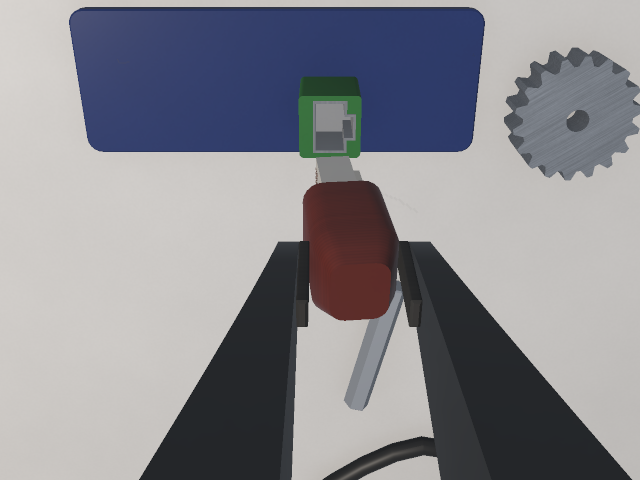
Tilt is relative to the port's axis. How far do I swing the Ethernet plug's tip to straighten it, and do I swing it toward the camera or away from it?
6°, away from the camera
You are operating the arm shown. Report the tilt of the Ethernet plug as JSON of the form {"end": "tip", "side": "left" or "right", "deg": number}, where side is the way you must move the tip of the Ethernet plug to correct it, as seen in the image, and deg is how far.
{"end": "tip", "side": "right", "deg": 6}
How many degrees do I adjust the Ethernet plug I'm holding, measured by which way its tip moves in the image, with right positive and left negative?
6°
